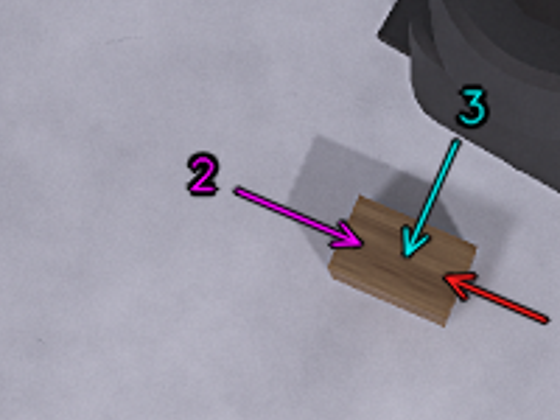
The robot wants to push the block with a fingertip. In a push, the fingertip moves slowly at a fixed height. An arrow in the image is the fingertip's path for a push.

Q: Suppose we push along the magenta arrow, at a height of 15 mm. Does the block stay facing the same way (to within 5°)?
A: Yes
